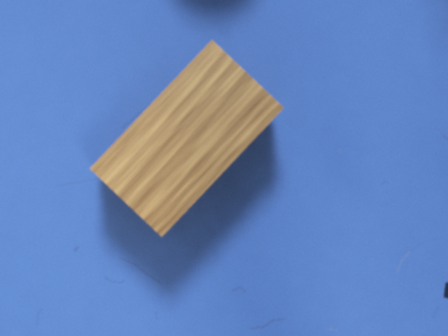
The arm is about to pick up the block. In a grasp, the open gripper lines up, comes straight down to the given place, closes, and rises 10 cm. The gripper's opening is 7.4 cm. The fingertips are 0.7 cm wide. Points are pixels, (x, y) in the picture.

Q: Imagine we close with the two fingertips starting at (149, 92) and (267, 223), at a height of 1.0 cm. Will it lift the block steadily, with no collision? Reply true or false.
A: true
